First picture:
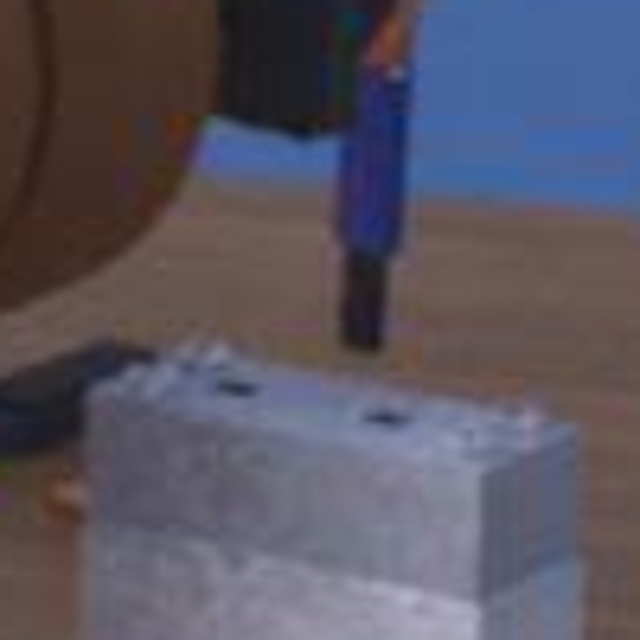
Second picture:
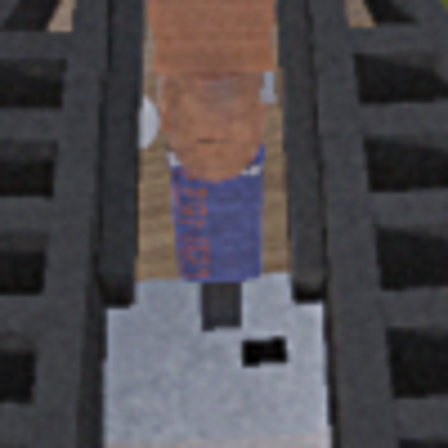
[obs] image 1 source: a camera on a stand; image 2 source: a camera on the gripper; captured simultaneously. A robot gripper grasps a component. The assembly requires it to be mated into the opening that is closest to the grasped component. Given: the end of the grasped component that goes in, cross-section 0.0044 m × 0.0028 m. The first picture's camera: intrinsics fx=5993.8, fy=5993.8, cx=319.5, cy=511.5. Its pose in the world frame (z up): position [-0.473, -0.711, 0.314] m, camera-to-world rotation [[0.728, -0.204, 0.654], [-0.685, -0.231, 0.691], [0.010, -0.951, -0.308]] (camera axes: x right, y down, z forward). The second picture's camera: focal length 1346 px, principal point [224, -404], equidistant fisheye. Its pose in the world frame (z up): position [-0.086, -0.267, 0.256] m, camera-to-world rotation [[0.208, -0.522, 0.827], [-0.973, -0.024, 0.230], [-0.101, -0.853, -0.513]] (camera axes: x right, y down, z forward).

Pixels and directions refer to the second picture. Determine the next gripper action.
Swing the component's rear end 5° left and 3° farther from the camera, pivoting on its bottom. Shift the component 3.9 mm right and 1.1 mm closer to the camera. Then guide it straight in.
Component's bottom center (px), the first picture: [360, 348]
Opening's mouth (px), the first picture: [386, 419]
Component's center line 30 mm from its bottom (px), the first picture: [376, 99]
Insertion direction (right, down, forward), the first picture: [-0.01, 0.95, 0.31]
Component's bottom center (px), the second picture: [221, 319]
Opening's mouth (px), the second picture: [264, 351]
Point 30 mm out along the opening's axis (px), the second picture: [239, 216]
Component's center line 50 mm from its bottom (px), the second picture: [212, 55]
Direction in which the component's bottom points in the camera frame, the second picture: [0.01, 0.83, 0.55]
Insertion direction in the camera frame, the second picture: [0.10, 0.85, 0.51]
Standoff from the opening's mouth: 7.6 mm
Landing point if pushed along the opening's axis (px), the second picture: [228, 349]
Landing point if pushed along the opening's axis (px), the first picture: [359, 412]
